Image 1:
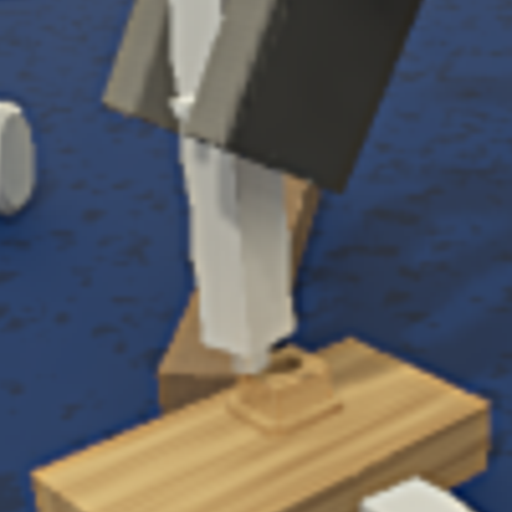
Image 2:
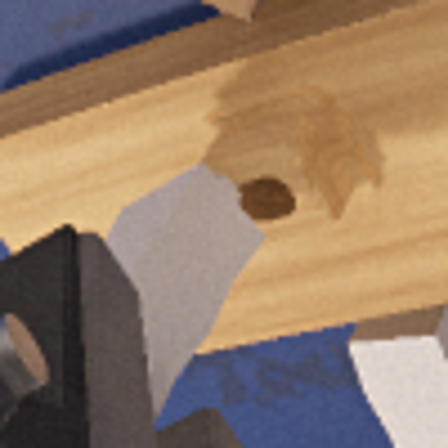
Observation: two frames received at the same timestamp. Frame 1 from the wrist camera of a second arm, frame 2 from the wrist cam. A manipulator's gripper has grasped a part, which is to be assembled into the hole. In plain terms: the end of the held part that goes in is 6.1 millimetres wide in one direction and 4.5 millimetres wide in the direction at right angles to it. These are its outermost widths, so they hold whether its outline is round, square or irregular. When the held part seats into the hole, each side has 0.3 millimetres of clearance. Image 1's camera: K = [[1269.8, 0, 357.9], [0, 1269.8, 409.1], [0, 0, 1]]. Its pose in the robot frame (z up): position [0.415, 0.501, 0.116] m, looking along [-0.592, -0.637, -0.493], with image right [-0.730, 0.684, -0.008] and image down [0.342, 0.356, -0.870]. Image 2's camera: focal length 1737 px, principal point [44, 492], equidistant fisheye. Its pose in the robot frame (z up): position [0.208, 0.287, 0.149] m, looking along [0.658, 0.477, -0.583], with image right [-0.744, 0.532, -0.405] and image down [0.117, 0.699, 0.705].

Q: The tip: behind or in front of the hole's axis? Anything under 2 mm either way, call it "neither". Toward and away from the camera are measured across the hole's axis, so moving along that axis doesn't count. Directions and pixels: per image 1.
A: neither
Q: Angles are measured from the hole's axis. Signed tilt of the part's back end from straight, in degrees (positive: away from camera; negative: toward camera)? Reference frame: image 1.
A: +2°
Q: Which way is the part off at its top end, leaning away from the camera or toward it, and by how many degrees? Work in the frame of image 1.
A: Away from the camera, 2°
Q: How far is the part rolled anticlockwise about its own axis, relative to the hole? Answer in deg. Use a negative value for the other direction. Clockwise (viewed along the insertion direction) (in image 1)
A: 12
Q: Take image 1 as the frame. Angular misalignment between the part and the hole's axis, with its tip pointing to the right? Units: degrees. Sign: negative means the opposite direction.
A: 1
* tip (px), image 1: [251, 366]
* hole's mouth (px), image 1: [283, 365]
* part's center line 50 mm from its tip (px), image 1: [225, 50]
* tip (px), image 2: [212, 192]
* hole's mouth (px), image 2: [264, 200]
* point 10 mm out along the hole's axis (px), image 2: [230, 262]
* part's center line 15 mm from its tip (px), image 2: [154, 282]
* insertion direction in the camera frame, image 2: [0.40, -0.70, 0.58]
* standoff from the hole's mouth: 0.0006 m
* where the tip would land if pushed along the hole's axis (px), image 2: [214, 189]
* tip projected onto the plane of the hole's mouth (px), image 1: [251, 369]
